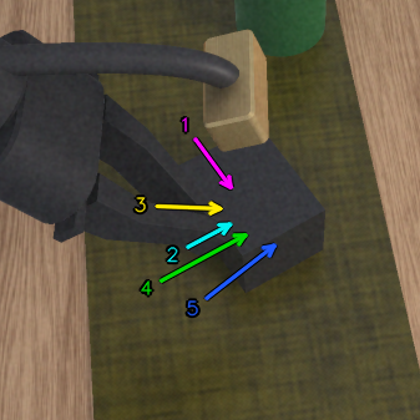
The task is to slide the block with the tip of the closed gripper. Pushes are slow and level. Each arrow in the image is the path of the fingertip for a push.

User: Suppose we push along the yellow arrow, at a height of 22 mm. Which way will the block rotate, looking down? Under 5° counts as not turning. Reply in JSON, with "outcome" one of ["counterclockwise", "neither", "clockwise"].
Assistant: {"outcome": "clockwise"}
